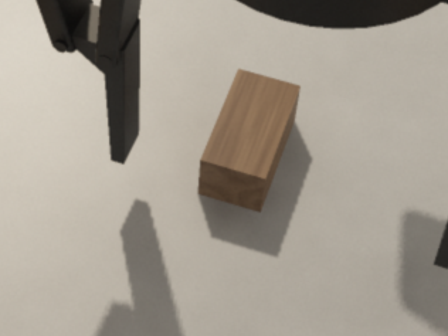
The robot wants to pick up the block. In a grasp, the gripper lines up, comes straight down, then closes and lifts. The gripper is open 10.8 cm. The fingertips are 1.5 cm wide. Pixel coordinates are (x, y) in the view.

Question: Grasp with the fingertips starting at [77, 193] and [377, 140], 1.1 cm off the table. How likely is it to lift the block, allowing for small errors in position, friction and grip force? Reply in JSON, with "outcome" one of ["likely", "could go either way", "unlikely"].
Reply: {"outcome": "likely"}
